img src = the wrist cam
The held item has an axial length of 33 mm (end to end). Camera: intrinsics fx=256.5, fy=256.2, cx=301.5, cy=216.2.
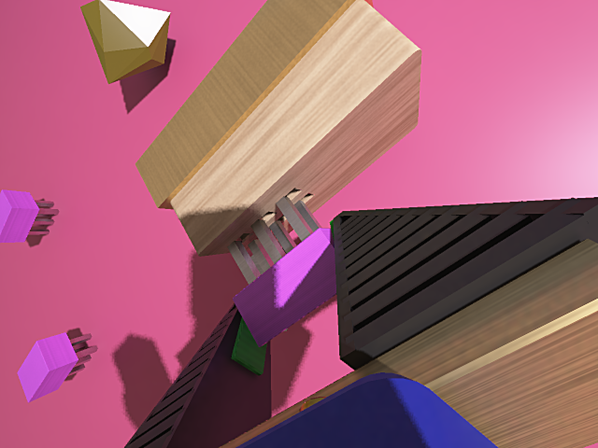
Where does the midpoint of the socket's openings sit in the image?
(275, 218)
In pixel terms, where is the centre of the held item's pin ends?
(266, 223)
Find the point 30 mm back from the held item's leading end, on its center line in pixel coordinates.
(313, 295)
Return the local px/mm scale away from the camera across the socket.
0.9
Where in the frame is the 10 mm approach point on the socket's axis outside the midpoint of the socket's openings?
(289, 240)
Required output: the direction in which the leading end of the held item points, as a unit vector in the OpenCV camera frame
[-0.56, -0.78, 0.28]
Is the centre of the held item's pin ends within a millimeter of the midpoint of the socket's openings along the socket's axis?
yes
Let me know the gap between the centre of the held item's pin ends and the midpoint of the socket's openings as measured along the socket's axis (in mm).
0.2 mm
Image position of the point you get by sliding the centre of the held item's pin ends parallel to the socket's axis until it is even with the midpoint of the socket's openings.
(266, 222)
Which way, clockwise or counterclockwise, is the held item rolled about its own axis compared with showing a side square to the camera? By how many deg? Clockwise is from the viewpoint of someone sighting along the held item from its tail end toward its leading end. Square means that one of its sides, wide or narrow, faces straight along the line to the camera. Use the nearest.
counterclockwise, 25°
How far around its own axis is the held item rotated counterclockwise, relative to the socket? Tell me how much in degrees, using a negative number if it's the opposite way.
0
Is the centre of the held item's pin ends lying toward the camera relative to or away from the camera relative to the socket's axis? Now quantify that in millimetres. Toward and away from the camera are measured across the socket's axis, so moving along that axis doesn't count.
toward, 1.2 mm
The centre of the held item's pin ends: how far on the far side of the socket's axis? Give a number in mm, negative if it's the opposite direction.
-1.2
